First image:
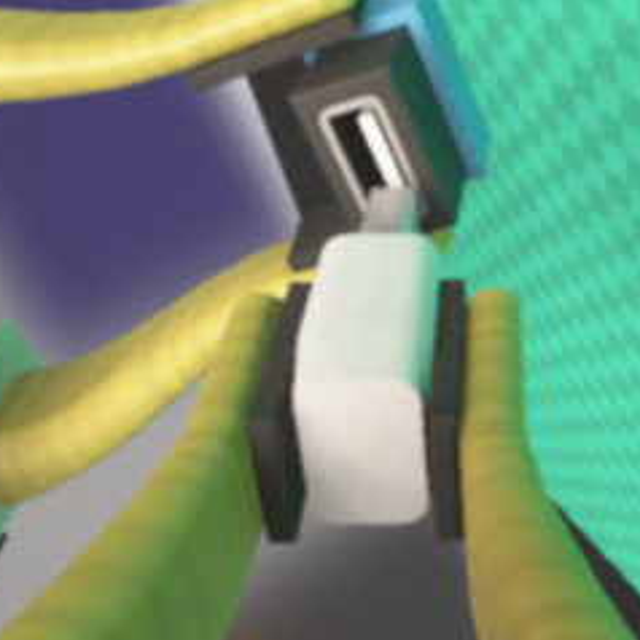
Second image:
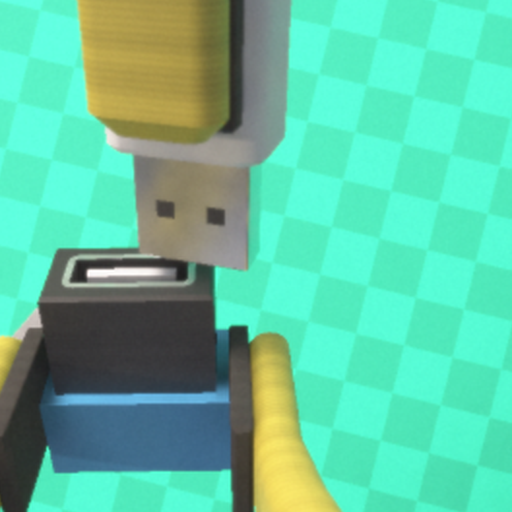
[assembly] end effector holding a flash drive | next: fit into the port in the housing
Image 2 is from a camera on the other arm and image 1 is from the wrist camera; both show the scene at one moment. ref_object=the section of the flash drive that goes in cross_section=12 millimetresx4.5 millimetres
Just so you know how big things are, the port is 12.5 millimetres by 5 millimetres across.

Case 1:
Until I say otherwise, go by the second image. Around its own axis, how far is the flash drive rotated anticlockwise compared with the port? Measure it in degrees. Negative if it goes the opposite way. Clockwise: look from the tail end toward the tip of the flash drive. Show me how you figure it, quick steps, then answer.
Across its tip, its midline runs from [146, 245] to [254, 262]
Matched to the port, that would run from [141, 254] to [256, 254]
So it's rolled about 19° clockwise
So: -19

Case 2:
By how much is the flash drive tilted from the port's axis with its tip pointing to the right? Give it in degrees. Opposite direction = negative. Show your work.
Tip at [199, 254]
10 mm back along its center line: [197, 163]
If it were straight, that would be at [195, 165]
The difference has a component of 2.3 px to the right
At about 10.26 px/mm, that's 2.3 / 10.26 = 0.2 mm
Its tail end leans asin(0.2 / 10) = 1° that way, so its tip points to the left
So: -1

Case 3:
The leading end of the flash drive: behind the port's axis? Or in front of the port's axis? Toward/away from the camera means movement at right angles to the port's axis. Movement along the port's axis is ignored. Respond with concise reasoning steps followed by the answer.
The second image: tip at [199, 254], port at [130, 270]
The first image: tip at [397, 240], port at [375, 165]
Let g be the gap along the axis, d the offset away from the second image's camera, and s the offset to the right in the second image
s ≈ 7.4 mm
In the second image it looks 1.0 mm out along the axis: 0.85 g + 0.53 d - 0.03 s = 1.0
In the first image it looks 6.2 mm out along the axis: 0.47 g - 0.64 d + 0.6 s = 6.2
Solving: g = 2.2 mm, d = -1.2 mm
So: in front

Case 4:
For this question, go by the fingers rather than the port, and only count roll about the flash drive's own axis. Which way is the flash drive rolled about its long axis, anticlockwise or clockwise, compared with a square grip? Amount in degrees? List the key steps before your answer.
Across its tip, its midline runs from [146, 245] to [254, 262]
Square in the fingers, that would run from [146, 245] to [254, 262]
So it's rolled about 0°
So: 0 deg

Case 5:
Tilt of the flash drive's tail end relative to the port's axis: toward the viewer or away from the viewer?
away

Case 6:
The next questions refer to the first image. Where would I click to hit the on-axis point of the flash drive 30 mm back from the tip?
[364, 444]

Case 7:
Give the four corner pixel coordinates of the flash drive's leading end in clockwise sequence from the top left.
[370, 187], [416, 186], [423, 290], [379, 290]

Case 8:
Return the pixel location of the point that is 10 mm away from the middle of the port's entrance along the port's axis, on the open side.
[357, 215]

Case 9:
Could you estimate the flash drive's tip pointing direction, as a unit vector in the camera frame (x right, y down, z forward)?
[0.00, -0.52, 0.86]

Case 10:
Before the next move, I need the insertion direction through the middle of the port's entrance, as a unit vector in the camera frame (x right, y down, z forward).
[0.06, -0.52, 0.85]

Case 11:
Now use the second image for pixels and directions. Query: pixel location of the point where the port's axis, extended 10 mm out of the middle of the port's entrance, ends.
[121, 185]

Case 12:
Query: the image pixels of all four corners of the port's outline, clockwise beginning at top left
[75, 259], [189, 257], [187, 282], [68, 284]

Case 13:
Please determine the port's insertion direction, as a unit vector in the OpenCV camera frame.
[0.01, 0.82, 0.57]

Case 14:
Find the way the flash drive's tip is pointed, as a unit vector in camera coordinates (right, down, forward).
[0.00, 0.86, 0.52]

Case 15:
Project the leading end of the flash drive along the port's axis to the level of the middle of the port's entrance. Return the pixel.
[199, 271]

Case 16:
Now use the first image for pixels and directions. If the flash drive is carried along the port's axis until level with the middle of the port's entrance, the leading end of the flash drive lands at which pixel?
[400, 229]

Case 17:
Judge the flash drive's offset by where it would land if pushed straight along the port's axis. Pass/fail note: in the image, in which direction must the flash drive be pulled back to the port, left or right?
Left
